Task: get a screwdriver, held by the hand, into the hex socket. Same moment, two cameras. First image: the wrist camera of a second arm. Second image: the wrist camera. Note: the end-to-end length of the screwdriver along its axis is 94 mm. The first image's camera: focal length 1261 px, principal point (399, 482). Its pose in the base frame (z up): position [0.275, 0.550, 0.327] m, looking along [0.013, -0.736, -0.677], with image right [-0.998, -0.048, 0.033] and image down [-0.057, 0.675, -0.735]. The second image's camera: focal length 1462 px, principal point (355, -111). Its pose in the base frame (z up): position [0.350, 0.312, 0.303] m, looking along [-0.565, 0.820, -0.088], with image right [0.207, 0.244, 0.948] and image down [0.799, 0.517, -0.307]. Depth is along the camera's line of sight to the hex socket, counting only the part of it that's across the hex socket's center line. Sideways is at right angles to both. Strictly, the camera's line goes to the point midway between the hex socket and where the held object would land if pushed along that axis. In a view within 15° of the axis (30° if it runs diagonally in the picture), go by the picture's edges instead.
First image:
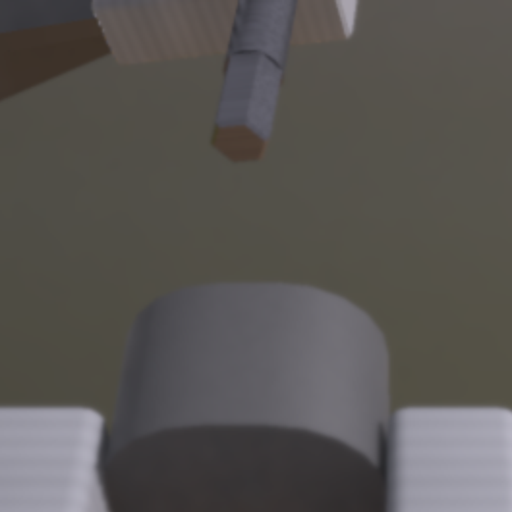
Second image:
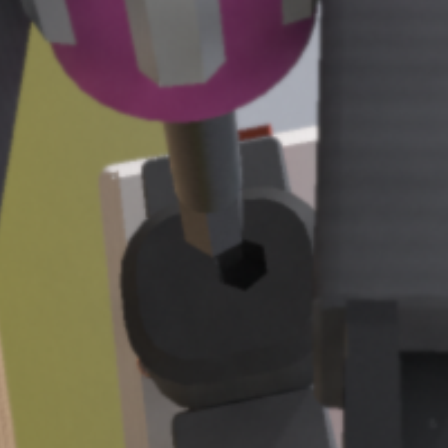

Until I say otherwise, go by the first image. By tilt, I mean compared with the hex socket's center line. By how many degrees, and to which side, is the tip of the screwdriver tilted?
4° to the left
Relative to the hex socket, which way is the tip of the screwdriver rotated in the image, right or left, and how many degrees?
Left, 4 degrees
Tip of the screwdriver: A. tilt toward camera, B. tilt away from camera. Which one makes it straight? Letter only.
A
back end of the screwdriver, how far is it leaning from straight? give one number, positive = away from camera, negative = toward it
-5°
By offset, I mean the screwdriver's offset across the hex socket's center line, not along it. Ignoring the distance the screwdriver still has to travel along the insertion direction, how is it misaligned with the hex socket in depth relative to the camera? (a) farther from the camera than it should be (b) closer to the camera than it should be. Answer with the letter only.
a
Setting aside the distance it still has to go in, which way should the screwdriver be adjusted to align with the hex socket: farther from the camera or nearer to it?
Nearer
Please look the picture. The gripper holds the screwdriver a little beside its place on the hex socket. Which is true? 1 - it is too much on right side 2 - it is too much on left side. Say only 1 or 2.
2
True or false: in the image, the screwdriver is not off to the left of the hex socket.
False
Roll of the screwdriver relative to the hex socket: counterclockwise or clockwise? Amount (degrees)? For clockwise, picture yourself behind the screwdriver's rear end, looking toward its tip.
11° clockwise
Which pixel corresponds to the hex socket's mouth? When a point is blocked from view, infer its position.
(275, 351)
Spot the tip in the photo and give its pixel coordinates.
(239, 143)
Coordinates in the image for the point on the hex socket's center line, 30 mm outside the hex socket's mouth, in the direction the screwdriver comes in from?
(292, 122)
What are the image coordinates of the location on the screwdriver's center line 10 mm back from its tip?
(253, 74)
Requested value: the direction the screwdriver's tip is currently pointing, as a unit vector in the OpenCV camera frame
[-0.08, 0.85, -0.52]
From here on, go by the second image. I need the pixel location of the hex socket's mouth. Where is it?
(241, 263)
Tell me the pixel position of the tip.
(215, 227)
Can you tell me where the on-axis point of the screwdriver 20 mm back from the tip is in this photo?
(200, 129)
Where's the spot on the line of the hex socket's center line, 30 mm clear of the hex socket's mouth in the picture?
(209, 166)
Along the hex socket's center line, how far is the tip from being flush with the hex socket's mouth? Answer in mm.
27.4 mm
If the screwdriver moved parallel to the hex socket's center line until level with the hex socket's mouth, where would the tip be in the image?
(243, 309)
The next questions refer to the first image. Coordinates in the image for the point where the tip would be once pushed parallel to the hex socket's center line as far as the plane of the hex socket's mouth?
(215, 355)
